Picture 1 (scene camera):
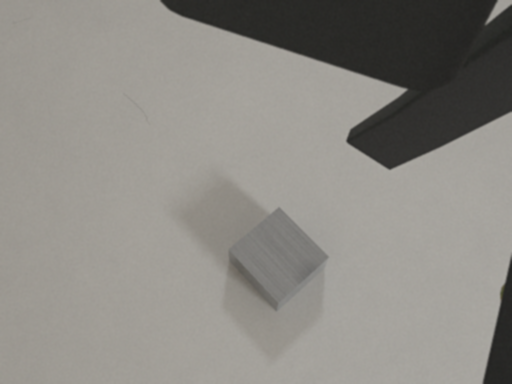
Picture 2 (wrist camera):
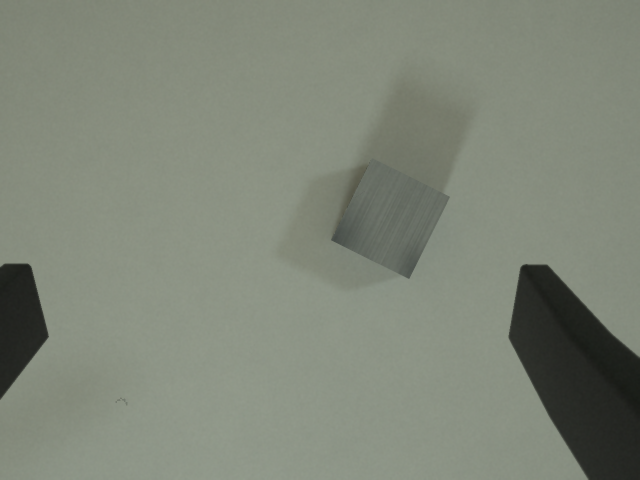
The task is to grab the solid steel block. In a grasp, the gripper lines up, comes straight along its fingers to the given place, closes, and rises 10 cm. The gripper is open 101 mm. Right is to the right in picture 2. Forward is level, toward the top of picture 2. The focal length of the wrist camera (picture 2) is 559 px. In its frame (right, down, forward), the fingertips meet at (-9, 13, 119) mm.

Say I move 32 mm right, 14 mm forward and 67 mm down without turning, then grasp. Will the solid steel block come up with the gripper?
No

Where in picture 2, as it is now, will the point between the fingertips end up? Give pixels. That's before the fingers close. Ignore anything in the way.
(390, 238)

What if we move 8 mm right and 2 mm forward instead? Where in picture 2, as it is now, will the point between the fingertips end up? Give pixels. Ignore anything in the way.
(316, 295)

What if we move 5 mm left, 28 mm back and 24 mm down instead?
(265, 402)
